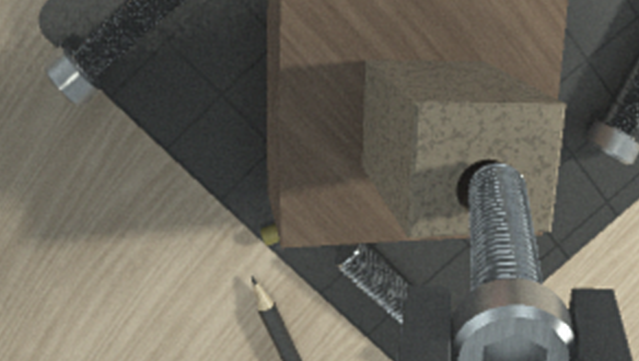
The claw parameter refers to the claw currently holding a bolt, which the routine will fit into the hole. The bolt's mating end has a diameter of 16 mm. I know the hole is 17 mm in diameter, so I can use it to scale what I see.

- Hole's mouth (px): [485, 188]
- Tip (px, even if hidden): [497, 188]
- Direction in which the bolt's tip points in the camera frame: [0.00, -0.59, 0.81]
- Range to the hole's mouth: 22.6 cm
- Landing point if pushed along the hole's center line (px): [493, 184]
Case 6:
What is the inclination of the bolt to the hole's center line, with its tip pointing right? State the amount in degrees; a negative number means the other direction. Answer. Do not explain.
17
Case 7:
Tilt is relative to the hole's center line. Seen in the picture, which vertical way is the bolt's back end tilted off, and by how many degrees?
Down, 7°
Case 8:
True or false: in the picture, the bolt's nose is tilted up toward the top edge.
True
